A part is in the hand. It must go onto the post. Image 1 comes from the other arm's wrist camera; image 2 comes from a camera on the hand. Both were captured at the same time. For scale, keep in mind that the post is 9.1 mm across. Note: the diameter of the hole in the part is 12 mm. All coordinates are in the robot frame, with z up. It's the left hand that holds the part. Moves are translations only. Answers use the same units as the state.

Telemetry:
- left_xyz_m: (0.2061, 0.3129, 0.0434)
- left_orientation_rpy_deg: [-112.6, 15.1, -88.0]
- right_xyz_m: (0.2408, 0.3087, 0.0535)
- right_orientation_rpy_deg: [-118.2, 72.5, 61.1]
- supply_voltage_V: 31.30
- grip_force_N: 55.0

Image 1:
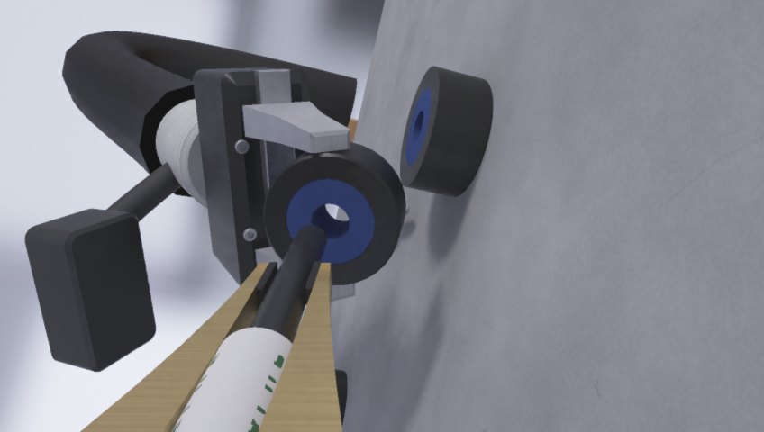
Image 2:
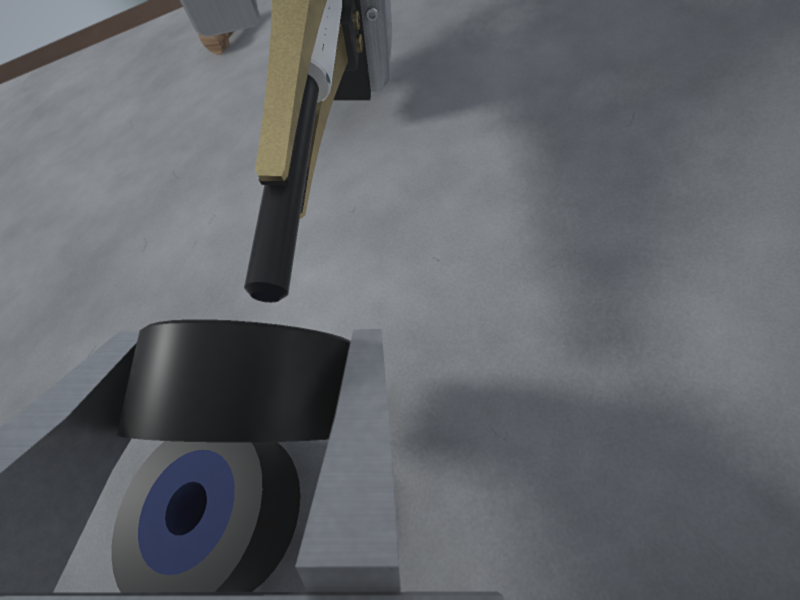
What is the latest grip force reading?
55.0 N
